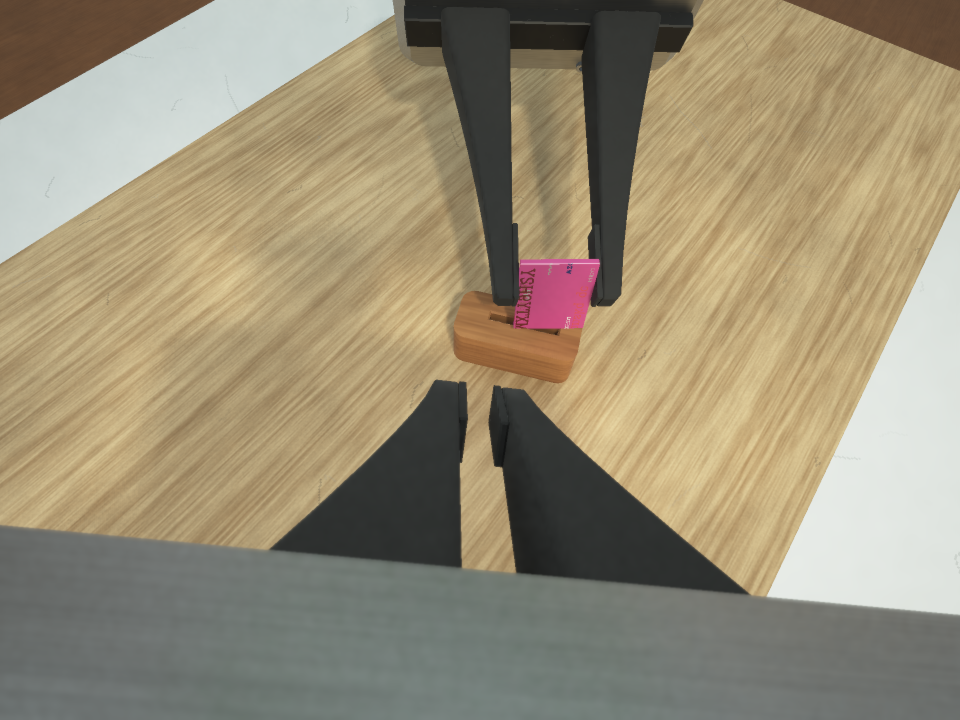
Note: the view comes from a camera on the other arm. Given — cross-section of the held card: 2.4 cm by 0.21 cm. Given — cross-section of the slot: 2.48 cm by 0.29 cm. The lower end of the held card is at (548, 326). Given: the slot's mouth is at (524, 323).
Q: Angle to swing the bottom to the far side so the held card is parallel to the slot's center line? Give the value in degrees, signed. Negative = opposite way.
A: +4

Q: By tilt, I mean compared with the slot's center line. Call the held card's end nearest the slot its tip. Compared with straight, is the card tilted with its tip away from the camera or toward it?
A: It's tilted with its tip toward the camera.

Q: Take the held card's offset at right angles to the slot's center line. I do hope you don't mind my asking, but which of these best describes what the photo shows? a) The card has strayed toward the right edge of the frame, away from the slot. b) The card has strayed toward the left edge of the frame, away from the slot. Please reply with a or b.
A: a

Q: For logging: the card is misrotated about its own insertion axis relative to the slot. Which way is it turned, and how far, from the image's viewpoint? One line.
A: counterclockwise 15 degrees

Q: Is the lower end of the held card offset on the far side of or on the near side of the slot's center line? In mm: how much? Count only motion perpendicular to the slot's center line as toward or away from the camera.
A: near side, 1 mm

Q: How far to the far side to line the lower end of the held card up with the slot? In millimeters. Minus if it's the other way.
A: +1

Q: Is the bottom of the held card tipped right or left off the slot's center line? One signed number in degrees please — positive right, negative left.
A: +3

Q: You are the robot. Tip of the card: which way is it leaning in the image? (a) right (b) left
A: a

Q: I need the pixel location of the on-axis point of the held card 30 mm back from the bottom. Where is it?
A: (559, 265)

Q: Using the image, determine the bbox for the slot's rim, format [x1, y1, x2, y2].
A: [489, 312, 559, 334]

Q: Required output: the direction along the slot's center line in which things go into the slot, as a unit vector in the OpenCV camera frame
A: [-0.04, 0.50, 0.87]

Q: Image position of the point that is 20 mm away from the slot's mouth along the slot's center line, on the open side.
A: (531, 289)

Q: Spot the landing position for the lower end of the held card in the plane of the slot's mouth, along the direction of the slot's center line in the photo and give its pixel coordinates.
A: (546, 331)
